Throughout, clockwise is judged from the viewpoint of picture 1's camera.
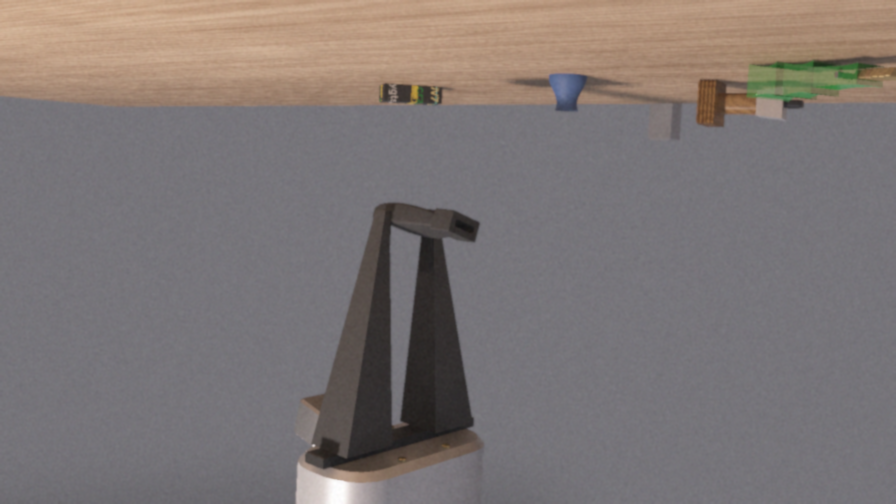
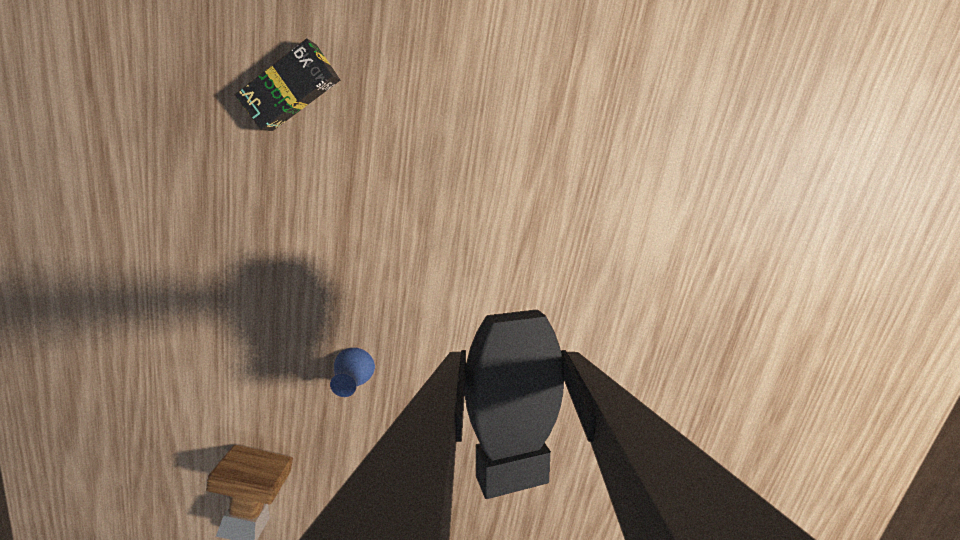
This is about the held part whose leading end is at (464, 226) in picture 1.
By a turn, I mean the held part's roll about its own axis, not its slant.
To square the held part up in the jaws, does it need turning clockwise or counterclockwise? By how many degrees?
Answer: Counterclockwise, 18°
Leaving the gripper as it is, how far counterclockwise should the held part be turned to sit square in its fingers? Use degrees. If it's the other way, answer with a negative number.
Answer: 18
